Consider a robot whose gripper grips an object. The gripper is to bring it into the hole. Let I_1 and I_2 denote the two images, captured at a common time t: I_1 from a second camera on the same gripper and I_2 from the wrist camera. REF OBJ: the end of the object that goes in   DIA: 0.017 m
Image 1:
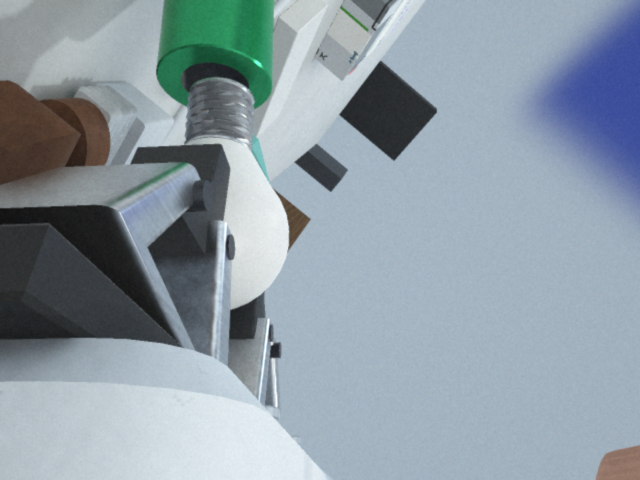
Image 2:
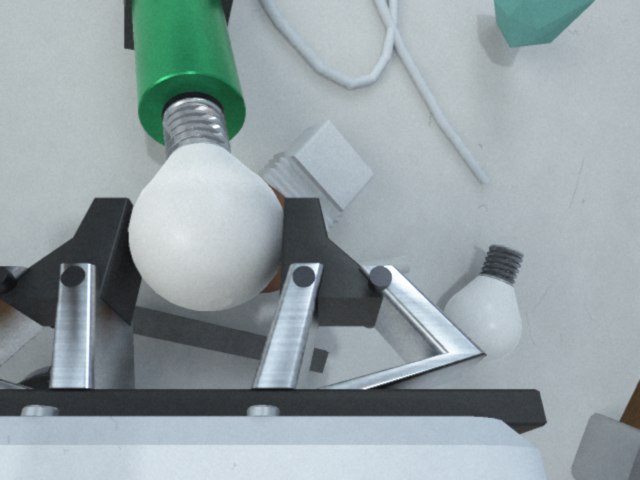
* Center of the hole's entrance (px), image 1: [215, 84]
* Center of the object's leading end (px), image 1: [221, 95]
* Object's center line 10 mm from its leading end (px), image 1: [219, 130]
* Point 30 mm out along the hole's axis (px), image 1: [208, 190]
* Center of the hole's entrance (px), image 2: [194, 116]
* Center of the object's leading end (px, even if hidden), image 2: [194, 120]
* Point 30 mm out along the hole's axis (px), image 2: [206, 200]
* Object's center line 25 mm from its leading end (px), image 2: [204, 190]
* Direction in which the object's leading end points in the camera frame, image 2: [-0.24, -0.84, 0.49]
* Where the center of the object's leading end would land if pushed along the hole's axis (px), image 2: [192, 111]
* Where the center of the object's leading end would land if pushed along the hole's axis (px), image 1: [222, 84]

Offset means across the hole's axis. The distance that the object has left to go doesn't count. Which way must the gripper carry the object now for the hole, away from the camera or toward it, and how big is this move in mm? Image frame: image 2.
Away from the camera, 1.8 mm.
